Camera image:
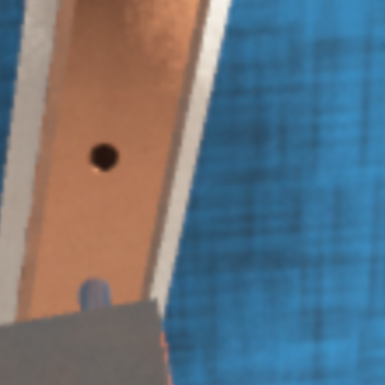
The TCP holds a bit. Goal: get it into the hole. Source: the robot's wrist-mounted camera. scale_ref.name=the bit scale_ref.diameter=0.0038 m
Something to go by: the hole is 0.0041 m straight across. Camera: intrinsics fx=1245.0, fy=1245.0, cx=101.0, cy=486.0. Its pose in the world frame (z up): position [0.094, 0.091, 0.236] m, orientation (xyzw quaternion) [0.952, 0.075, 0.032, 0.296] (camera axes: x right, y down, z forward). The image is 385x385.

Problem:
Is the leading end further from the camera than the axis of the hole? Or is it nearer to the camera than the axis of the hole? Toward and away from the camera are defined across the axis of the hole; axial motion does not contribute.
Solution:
further
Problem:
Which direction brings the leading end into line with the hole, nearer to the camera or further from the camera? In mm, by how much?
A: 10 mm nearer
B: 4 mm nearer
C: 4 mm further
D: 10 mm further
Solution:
B
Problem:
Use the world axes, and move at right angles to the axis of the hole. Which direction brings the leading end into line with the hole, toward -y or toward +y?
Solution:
+y
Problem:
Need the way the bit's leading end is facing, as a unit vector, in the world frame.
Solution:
[0.00, -0.09, -1.00]
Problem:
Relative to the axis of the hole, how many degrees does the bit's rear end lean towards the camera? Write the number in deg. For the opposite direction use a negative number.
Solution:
5
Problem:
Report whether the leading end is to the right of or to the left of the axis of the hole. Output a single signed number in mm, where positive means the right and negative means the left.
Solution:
-2
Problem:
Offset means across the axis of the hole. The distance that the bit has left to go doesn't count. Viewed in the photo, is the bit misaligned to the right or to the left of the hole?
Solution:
Left
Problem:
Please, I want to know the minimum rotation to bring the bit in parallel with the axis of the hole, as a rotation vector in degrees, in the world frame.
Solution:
[5, 0, 0]
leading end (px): (94, 291)
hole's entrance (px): (104, 158)
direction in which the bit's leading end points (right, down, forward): [-0.03, -0.49, 0.87]
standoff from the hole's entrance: 36 mm
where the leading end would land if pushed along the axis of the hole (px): (91, 182)
